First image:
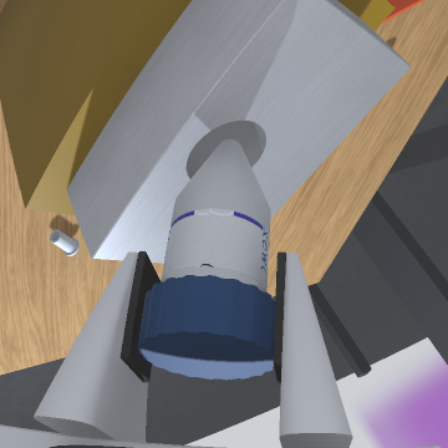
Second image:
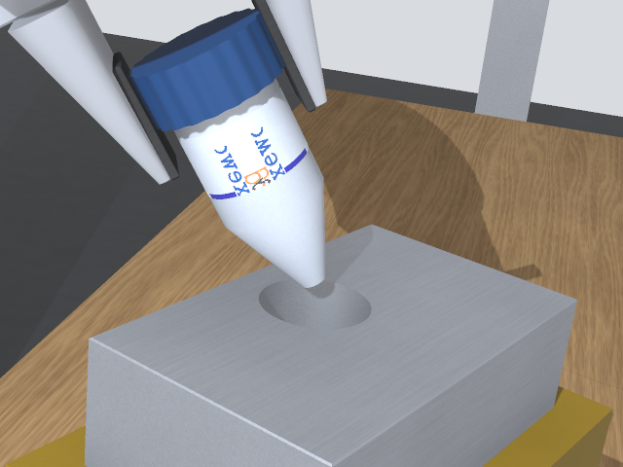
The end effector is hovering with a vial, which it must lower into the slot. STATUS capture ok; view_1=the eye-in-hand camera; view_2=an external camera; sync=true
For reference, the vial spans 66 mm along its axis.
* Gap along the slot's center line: 3 mm
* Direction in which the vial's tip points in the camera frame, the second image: [0.41, 0.83, 0.38]
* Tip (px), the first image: (230, 146)
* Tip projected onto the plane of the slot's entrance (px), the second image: (312, 291)
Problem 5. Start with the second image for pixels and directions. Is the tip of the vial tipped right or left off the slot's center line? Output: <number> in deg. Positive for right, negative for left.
30
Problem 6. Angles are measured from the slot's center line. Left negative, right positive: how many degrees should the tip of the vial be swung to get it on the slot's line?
-30°
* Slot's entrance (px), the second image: (315, 302)
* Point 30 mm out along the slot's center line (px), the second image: (329, 186)
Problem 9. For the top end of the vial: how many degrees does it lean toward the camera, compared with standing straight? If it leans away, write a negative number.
+5°
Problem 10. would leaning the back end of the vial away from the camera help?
yes
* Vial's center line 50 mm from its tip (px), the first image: (212, 298)
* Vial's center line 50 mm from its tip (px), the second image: (224, 103)
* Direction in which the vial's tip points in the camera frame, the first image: [0.00, -0.83, 0.55]
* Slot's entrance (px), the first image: (227, 154)
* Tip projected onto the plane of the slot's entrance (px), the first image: (226, 140)
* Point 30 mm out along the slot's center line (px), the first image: (272, 225)
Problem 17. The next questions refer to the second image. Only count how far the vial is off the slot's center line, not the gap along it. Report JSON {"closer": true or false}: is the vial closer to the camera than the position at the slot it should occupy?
{"closer": false}
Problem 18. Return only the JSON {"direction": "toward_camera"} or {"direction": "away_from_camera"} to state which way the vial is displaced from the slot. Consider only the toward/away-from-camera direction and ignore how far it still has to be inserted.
{"direction": "away_from_camera"}
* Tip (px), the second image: (313, 280)
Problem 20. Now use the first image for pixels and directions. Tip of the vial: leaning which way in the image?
Right
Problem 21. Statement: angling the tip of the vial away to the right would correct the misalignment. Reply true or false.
false
